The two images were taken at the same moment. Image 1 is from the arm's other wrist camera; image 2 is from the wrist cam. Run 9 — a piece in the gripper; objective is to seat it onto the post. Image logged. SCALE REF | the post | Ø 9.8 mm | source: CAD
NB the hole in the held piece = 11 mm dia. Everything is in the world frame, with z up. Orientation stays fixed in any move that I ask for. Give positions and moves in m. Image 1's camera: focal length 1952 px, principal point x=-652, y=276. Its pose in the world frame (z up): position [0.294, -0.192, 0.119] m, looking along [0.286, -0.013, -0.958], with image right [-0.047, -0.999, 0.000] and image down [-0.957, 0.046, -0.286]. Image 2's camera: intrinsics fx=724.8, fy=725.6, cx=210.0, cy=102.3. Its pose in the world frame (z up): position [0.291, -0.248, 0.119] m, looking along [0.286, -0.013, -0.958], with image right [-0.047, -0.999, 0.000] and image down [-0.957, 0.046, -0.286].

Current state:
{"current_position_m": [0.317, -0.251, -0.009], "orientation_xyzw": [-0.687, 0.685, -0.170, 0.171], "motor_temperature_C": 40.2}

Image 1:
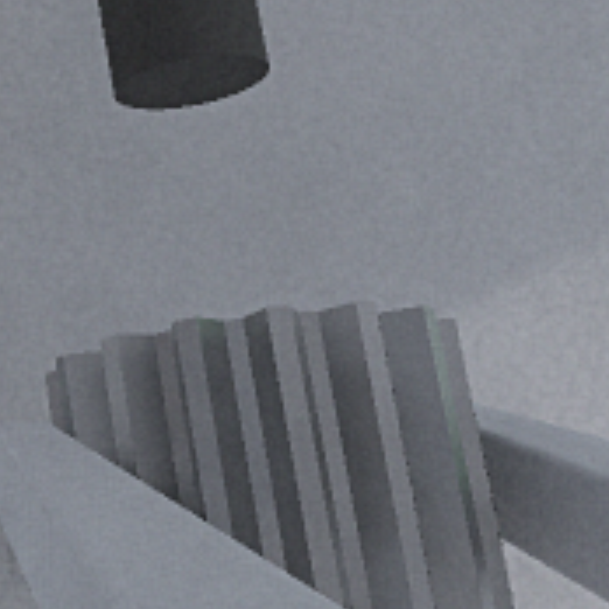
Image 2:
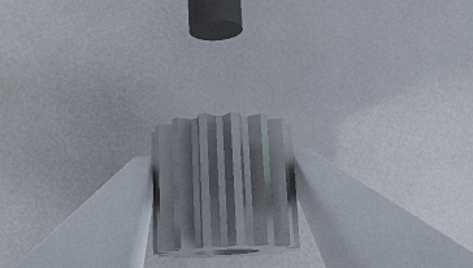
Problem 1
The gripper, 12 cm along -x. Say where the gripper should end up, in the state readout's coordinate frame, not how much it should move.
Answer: [0.197, -0.251, -0.009]
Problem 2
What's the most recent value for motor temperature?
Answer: 40.2 C
